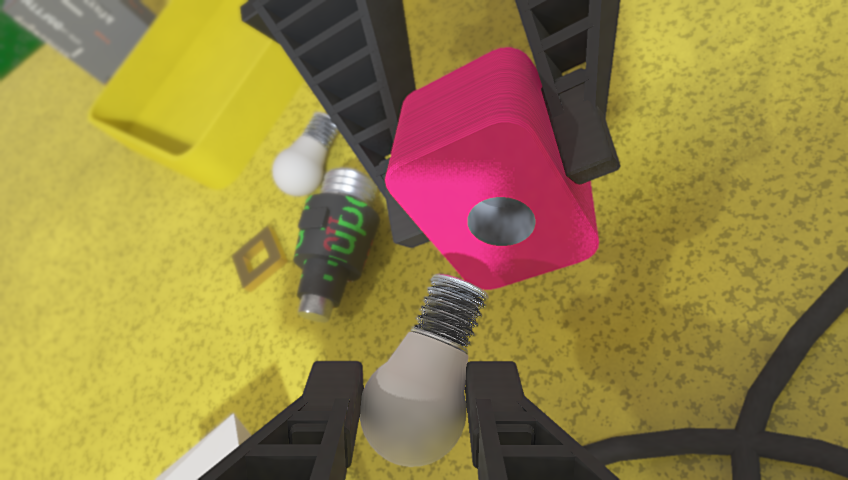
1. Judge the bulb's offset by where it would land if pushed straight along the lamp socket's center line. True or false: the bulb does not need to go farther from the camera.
True
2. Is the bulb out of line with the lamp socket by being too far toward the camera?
No
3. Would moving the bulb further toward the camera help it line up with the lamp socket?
Yes
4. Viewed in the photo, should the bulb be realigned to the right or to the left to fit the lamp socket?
Right
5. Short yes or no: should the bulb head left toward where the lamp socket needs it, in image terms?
No
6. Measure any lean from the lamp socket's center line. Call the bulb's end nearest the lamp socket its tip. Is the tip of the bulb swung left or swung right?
It's swung right.
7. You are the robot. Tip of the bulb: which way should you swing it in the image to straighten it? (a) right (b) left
b
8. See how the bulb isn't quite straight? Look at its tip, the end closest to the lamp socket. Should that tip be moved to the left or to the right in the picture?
Left
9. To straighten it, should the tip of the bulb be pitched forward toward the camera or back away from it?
The tip should be pitched back away from the camera.
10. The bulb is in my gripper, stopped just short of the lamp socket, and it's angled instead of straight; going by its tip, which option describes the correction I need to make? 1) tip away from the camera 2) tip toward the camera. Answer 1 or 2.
1
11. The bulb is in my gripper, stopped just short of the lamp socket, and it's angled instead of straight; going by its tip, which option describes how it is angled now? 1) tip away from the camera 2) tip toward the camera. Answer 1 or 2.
2
